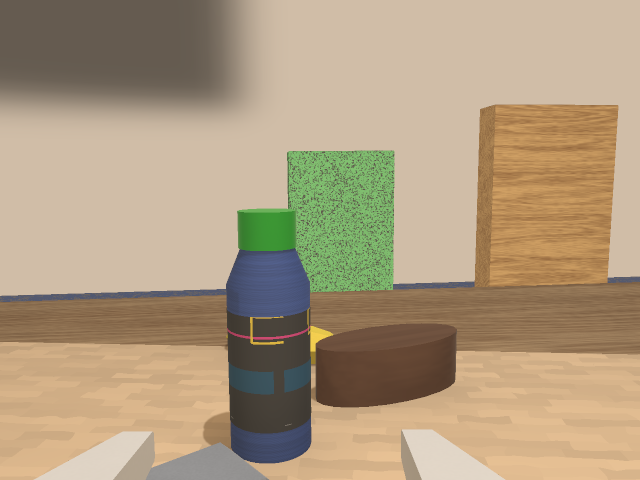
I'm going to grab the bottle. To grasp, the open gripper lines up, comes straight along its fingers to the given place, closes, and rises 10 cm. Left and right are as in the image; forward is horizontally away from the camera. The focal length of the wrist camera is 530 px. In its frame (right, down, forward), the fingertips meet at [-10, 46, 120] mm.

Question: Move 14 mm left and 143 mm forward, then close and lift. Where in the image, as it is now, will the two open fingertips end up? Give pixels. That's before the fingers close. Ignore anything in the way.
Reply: [216, 297] and [329, 296]

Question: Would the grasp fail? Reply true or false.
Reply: false
